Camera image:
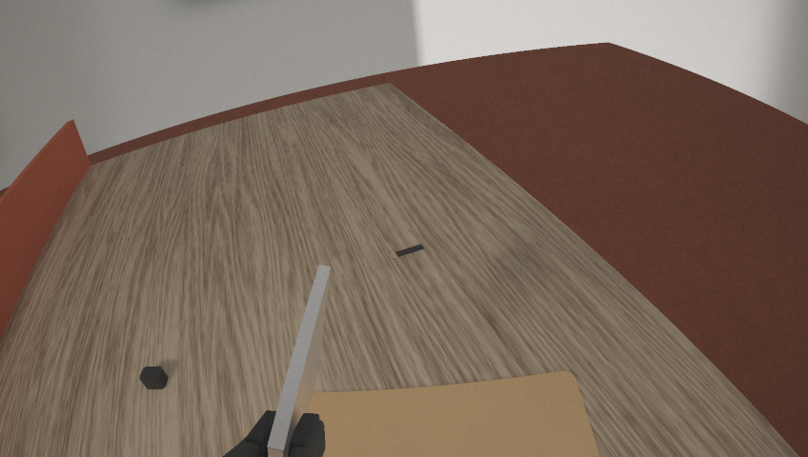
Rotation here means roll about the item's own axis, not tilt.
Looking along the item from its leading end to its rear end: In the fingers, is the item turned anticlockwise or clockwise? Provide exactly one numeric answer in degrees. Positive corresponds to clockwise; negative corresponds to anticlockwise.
-11
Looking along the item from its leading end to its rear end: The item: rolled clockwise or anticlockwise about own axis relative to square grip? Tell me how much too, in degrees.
Anticlockwise, 11 degrees
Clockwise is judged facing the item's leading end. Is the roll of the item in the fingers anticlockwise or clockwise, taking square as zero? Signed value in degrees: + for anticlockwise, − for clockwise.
+11
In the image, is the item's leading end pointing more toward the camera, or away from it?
Away
